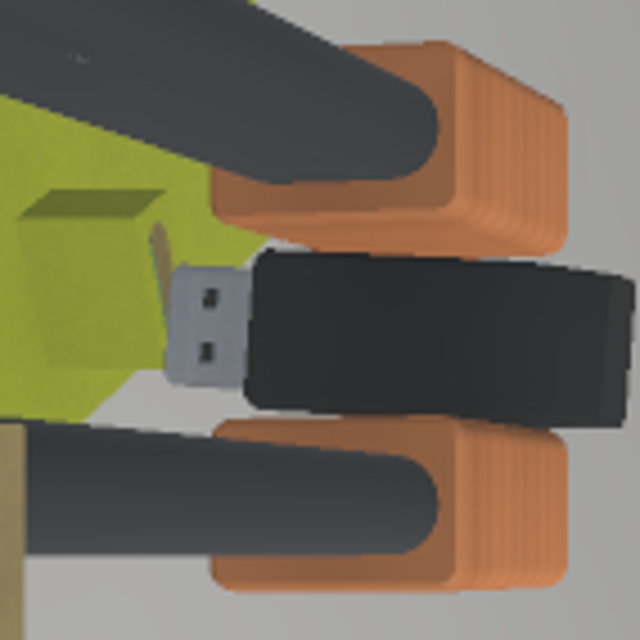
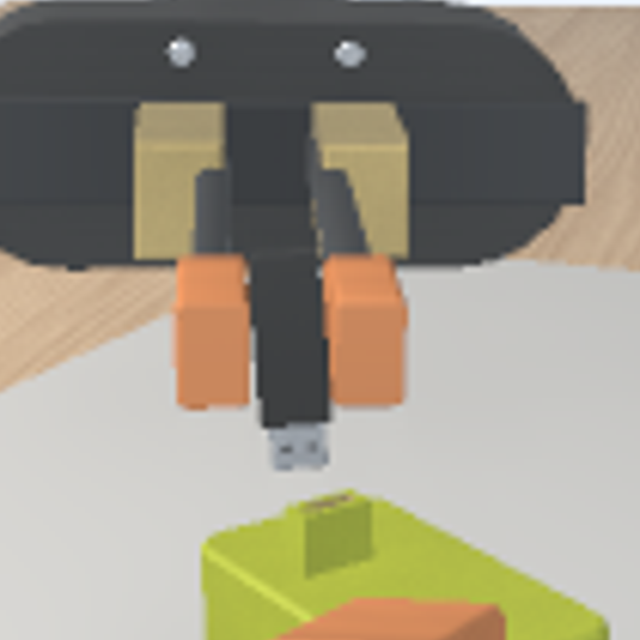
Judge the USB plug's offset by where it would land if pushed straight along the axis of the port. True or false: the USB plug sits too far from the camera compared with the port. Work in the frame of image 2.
True
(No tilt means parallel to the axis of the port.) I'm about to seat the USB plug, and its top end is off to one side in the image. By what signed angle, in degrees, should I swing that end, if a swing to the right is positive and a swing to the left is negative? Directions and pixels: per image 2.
3°
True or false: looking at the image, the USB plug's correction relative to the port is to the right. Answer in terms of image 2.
True
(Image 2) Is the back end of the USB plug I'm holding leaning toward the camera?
No.
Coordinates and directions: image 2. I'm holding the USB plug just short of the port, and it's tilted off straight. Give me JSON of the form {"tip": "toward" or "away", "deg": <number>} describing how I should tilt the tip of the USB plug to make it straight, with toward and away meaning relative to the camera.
{"tip": "away", "deg": 3}
